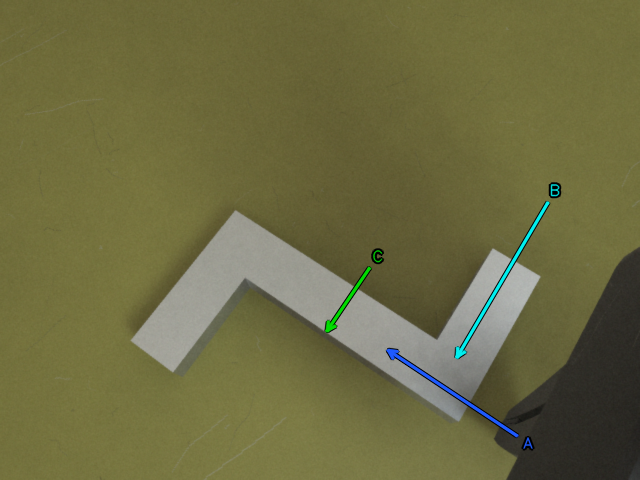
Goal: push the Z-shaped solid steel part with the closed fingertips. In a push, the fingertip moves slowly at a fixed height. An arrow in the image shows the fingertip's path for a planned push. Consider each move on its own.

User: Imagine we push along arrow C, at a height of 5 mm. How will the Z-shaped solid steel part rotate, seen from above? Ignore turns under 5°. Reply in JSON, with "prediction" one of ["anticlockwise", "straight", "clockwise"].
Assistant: {"prediction": "straight"}

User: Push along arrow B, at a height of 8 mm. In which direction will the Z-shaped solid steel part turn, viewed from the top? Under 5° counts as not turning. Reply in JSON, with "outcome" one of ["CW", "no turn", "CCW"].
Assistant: {"outcome": "CW"}
